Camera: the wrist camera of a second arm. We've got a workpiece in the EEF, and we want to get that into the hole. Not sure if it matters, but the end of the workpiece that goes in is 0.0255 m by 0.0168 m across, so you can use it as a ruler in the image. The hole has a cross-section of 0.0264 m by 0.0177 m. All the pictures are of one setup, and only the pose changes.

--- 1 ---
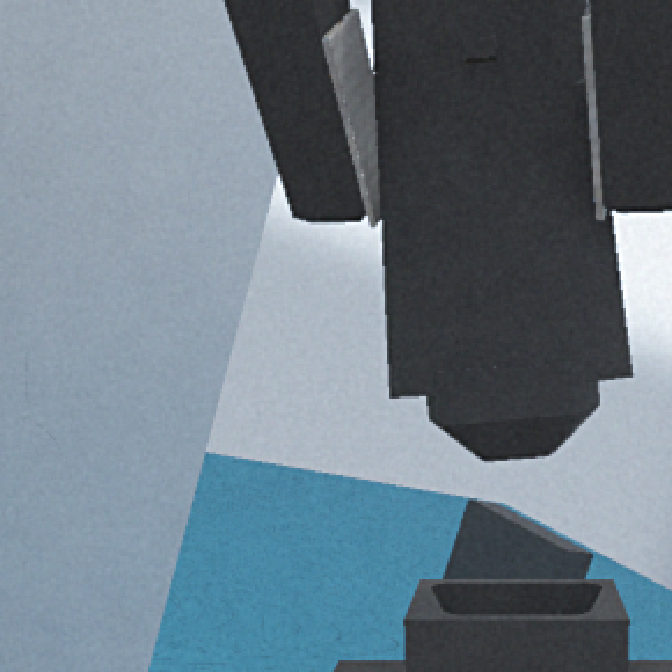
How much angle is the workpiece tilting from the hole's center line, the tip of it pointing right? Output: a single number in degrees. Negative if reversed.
5
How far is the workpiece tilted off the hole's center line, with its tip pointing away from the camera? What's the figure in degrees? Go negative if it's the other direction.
0
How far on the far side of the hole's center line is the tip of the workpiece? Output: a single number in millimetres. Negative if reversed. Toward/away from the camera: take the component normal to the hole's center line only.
-0.1
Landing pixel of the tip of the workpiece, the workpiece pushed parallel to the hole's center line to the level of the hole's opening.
(516, 598)

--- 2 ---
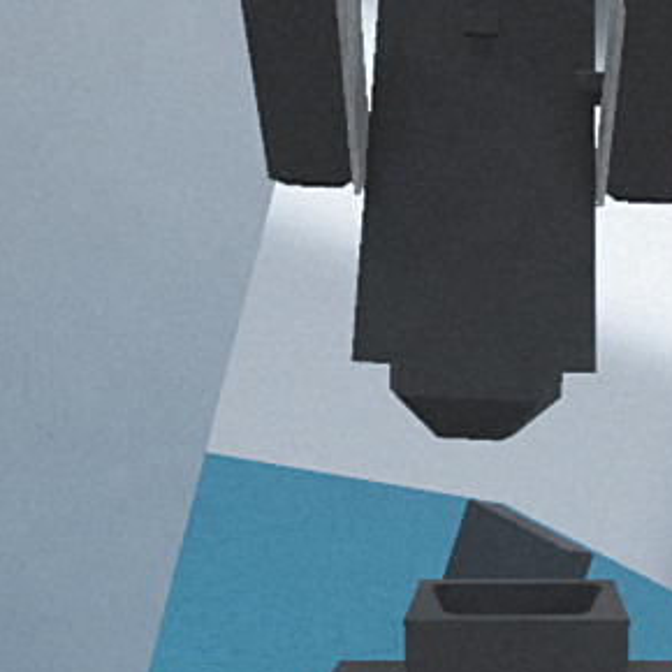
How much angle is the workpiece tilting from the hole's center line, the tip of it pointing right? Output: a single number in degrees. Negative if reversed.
-3
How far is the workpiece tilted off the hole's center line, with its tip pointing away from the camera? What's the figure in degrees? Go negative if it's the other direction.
0
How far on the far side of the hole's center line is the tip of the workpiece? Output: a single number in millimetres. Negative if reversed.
0.6
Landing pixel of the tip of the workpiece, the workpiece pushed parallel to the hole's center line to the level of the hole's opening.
(472, 597)

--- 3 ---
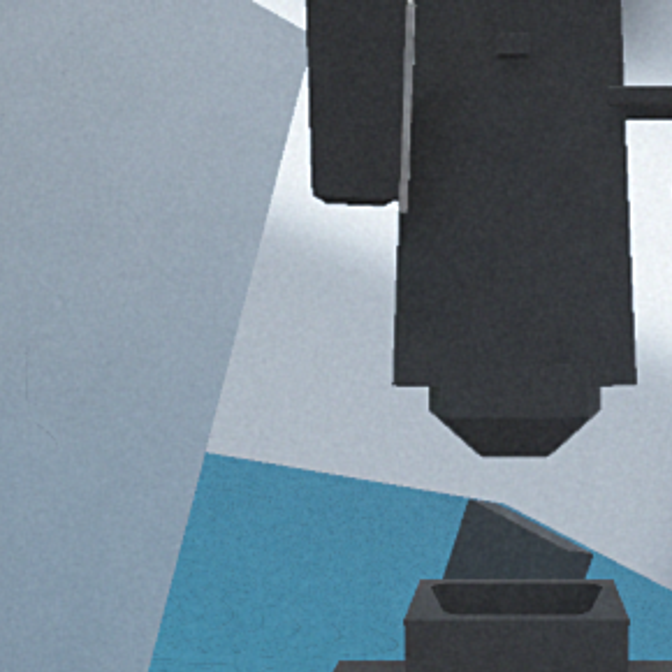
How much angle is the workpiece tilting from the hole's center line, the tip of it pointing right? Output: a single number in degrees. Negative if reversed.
0
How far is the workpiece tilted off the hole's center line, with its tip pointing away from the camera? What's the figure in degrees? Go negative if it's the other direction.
0
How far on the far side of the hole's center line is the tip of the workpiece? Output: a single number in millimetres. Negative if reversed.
0.1
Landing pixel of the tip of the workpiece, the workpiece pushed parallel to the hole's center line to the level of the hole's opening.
(515, 597)

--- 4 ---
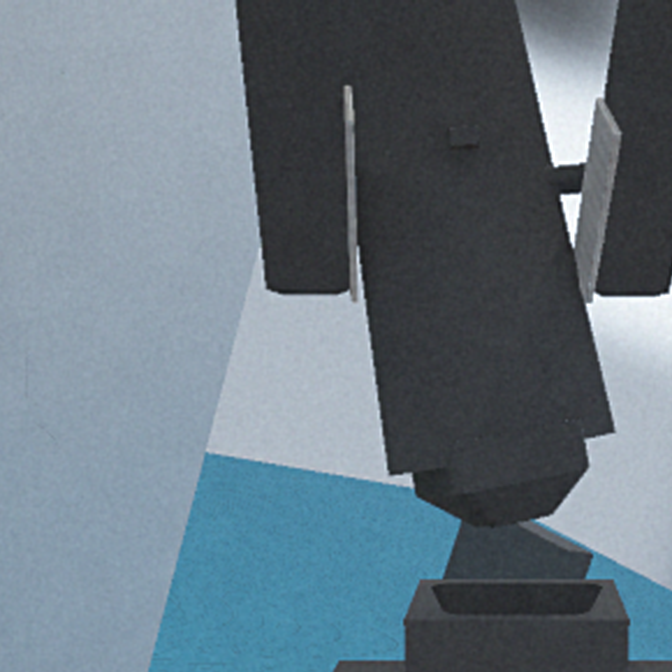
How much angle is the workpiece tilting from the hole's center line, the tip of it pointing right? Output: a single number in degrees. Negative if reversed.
10
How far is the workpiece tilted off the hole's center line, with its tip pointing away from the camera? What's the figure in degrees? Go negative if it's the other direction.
-4
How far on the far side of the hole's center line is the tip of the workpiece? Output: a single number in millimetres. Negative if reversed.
0.4
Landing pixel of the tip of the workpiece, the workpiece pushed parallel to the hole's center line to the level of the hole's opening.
(517, 597)

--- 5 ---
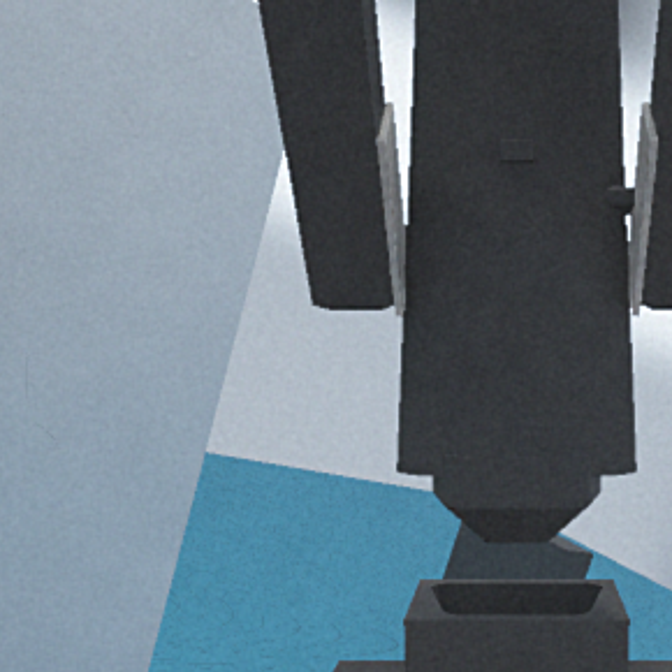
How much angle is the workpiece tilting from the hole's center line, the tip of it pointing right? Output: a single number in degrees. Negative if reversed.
0
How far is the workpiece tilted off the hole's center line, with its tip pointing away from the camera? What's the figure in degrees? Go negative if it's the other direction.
0
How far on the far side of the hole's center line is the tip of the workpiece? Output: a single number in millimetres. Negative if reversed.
0.0
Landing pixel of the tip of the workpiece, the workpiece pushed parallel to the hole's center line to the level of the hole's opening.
(516, 598)

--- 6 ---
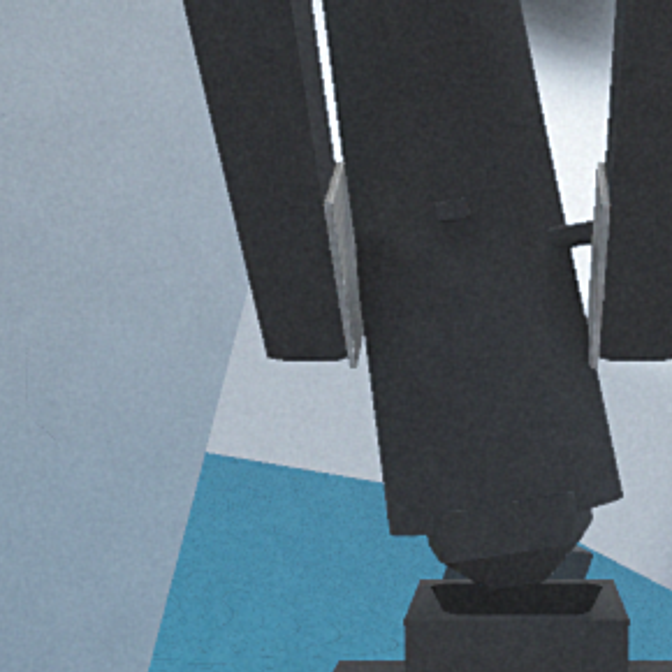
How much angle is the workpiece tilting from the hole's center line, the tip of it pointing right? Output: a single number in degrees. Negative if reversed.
9
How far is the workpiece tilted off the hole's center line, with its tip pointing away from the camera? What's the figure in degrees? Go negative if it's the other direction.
0
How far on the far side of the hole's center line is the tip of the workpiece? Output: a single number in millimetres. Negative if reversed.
0.4
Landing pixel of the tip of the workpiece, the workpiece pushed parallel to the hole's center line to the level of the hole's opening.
(516, 597)

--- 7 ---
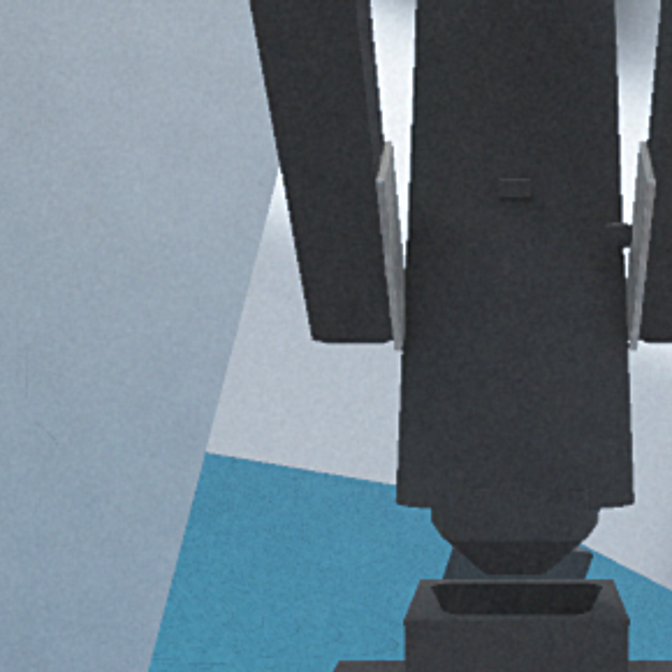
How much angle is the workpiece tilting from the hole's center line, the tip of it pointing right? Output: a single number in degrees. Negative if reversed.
0
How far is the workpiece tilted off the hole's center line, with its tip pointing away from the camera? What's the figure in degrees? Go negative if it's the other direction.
0
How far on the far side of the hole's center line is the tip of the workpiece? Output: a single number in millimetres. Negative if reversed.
-0.3
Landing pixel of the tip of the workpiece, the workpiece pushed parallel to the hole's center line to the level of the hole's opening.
(515, 598)
